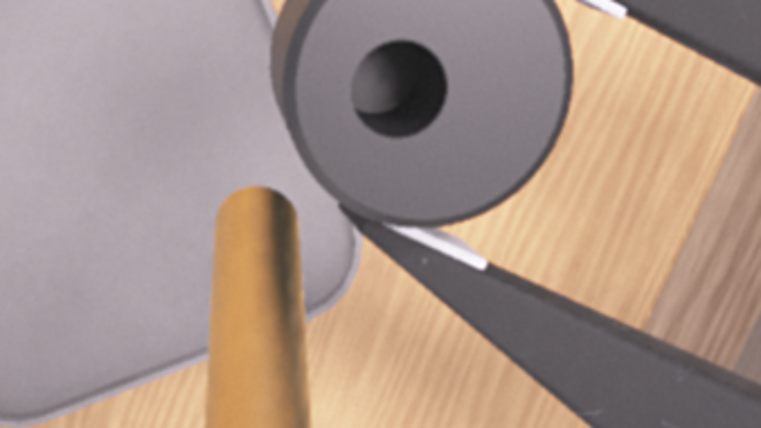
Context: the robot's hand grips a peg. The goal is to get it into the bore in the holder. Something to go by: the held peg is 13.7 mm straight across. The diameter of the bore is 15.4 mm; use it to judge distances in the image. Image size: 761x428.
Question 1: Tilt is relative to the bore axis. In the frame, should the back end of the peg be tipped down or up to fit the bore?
up
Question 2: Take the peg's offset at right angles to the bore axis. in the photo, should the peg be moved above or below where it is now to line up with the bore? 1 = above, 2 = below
1
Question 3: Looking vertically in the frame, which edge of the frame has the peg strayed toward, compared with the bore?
The bottom edge
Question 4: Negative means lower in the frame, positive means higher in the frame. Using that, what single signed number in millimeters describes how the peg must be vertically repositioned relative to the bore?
+21.4 mm
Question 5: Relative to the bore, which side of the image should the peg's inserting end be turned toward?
Left
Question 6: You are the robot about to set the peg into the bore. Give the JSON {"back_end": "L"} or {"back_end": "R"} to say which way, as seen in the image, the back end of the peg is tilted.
{"back_end": "L"}
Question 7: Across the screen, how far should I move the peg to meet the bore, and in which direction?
22.4 mm to the right
